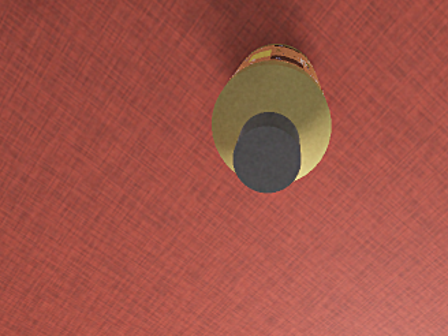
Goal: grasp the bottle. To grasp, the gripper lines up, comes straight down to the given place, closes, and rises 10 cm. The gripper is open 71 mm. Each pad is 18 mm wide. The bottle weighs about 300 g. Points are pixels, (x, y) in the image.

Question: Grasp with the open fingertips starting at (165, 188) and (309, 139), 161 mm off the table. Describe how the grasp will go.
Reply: It's held firmly, and lifts cleanly.
